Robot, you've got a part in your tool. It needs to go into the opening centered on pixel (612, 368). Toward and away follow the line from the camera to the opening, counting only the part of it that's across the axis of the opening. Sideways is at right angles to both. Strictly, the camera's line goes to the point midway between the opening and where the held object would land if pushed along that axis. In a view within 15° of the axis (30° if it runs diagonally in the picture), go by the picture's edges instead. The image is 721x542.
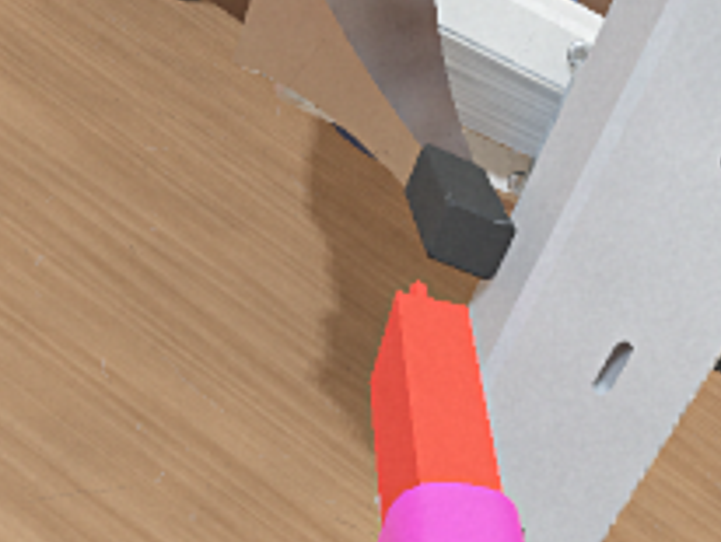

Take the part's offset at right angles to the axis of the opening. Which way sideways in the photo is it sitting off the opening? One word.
left

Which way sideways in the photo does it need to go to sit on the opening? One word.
right

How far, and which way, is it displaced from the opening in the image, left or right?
18.8 mm left

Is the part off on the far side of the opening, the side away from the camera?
No

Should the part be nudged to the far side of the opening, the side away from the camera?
Yes

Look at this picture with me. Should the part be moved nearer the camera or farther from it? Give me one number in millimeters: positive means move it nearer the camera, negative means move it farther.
-20.8 mm

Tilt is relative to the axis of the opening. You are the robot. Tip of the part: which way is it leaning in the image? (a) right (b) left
a

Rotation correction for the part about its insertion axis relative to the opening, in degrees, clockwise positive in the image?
+9

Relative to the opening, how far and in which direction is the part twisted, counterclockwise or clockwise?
It's twisted 9° counterclockwise.

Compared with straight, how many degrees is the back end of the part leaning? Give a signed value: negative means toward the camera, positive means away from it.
+6°
